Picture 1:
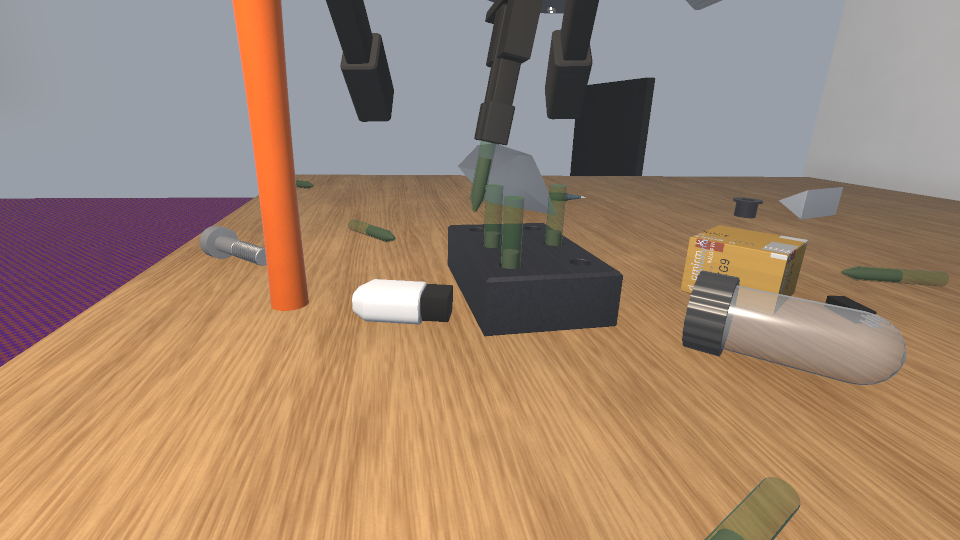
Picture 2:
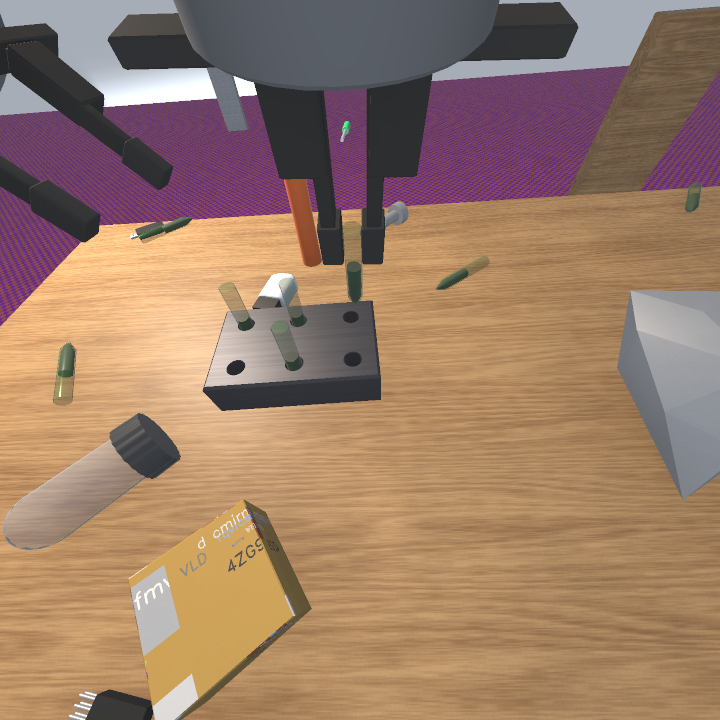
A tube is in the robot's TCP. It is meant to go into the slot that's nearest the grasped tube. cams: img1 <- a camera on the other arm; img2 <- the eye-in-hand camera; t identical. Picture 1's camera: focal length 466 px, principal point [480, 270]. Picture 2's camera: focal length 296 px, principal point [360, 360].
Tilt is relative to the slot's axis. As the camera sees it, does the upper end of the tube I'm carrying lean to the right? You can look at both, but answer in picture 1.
Yes

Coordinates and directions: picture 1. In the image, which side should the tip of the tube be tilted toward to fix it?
Right

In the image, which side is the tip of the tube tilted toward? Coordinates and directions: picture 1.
Left

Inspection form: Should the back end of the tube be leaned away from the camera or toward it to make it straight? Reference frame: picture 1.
The back end should be leaned 4° toward the camera.

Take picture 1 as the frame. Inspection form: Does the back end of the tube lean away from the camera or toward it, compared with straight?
The back end leans 4° away from the camera.

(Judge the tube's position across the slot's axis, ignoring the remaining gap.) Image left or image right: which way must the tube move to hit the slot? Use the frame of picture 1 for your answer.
Image right

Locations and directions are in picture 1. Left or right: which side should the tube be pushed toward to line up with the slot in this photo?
right

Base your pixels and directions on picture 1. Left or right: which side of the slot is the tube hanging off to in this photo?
left

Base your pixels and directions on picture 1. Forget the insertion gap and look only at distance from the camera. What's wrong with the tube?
Too far from the camera.
